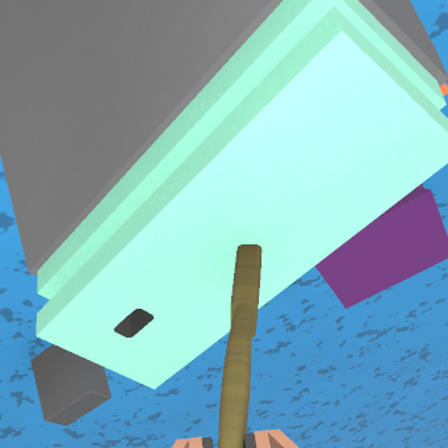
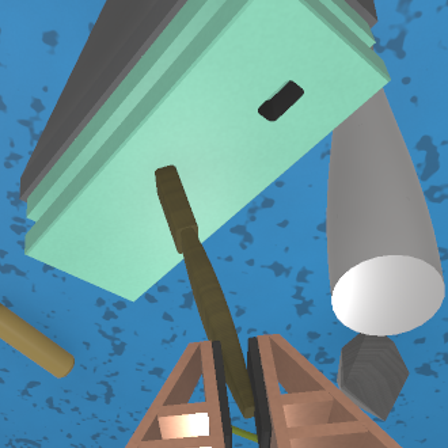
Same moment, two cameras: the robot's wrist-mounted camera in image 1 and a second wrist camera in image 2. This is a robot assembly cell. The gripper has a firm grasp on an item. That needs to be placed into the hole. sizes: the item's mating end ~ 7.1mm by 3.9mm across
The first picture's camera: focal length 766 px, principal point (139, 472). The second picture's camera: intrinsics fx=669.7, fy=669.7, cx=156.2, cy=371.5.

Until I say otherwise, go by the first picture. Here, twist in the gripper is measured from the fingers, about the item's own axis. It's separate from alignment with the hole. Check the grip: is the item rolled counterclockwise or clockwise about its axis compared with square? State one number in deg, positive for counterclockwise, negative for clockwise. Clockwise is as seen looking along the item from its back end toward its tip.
-1

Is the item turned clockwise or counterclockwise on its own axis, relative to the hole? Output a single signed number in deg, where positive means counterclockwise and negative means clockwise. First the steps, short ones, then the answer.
Across its tip, its midline runs from (236, 261) to (261, 262)
Matched to the hole, that would run from (240, 254) to (257, 269)
So it's rolled about 44° counterclockwise
=> 44

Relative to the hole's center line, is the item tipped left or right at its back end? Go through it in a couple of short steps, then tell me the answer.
Tip at (249, 262)
30 mm back along its center line: (235, 401)
If it were straight, that would be at (275, 416)
The difference has a component of 39.9 px left
At about 7.31 px/mm, that's 39.9 / 7.31 = 5.5 mm
Its back end leans asin(5.5 / 30) = 11° that way, so its tip points right
=> left

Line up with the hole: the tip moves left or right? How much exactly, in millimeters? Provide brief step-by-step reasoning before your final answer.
Tip at (249, 262), hole at (133, 323)
Gap along the axis ≈ 0.8 mm
Pushed straight in, it lands at (248, 258)
Its miss has a component of 121.2 px right
Scale that way ≈ 5.98 px/mm
Offset = 121.2 / 5.98 = 20.3 mm
=> left, 20.3 mm

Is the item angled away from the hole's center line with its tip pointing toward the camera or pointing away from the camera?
away

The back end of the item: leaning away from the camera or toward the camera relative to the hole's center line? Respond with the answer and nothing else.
toward

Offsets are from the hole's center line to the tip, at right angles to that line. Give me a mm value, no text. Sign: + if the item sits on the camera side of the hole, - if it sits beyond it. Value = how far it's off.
11.8

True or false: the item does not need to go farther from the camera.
False
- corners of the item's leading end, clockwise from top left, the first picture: (237, 243), (262, 243), (260, 280), (236, 279)
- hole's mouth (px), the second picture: (280, 101)
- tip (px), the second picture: (165, 179)
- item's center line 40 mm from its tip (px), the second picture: (236, 374)
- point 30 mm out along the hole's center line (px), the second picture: (316, 238)
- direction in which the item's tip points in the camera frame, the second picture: [-0.26, -0.87, 0.43]
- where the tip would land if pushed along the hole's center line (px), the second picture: (165, 176)
